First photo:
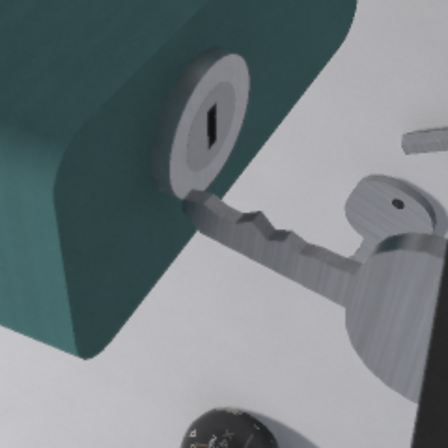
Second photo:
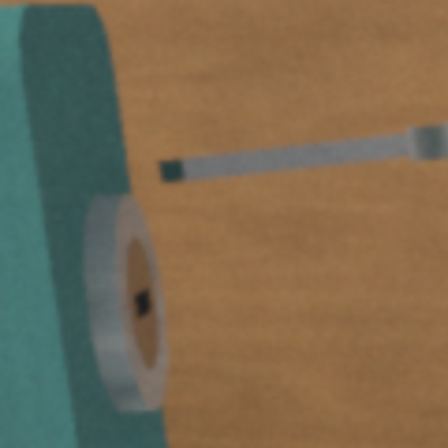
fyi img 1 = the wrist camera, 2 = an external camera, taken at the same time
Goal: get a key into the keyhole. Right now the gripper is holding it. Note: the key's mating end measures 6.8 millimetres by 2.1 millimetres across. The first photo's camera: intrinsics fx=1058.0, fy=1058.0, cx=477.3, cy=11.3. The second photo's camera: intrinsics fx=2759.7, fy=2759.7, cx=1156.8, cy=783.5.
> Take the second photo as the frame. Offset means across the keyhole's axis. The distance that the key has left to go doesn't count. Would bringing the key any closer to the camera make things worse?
Yes

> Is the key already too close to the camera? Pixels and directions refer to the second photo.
Yes

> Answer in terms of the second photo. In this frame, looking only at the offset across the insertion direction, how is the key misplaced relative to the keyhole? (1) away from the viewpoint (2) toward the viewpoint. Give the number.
2

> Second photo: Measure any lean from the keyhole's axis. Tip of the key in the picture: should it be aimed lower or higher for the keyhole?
higher

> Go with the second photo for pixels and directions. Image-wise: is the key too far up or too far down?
Too far up

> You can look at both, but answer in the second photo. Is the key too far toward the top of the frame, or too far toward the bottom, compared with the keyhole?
Too far toward the top

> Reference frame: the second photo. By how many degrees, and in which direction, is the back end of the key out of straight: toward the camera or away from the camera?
6°, toward the camera

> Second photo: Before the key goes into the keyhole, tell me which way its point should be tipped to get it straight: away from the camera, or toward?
Toward
